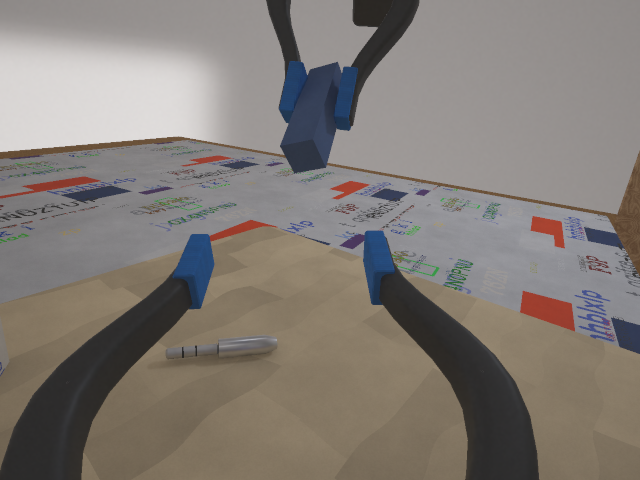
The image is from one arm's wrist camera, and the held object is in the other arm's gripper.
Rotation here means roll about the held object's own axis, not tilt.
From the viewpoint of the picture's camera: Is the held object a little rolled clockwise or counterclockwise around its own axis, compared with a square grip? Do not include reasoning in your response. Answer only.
Counterclockwise
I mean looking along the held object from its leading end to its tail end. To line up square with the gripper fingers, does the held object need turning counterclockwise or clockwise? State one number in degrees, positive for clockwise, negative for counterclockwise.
+20
